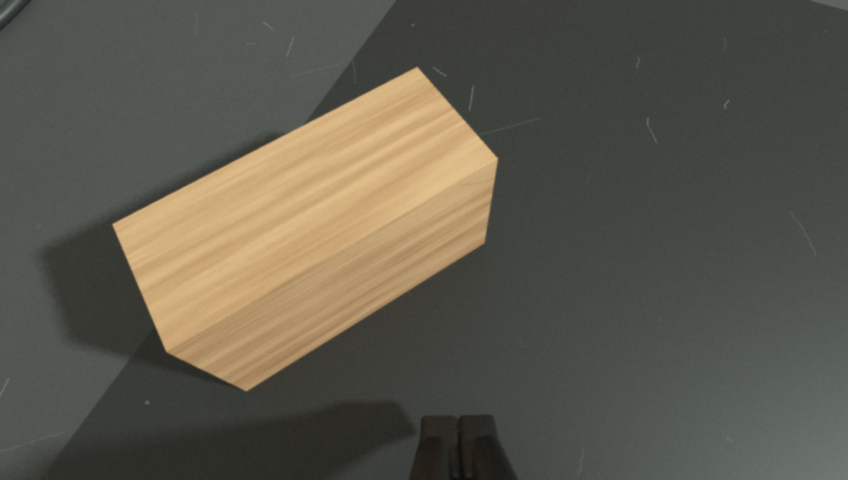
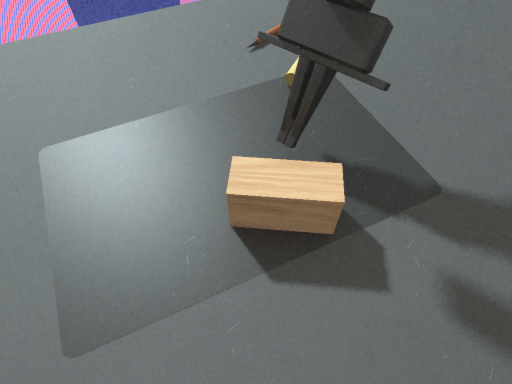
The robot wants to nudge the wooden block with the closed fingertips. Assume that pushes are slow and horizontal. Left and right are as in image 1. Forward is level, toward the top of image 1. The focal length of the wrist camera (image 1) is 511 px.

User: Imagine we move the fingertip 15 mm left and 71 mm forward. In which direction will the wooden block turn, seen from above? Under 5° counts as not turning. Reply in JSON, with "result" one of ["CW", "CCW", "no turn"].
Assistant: {"result": "CCW"}

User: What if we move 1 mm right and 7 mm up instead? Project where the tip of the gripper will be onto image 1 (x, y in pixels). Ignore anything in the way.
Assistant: (461, 428)

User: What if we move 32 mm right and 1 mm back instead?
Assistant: (594, 434)

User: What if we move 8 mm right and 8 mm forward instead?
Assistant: (491, 395)

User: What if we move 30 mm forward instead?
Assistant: (454, 311)
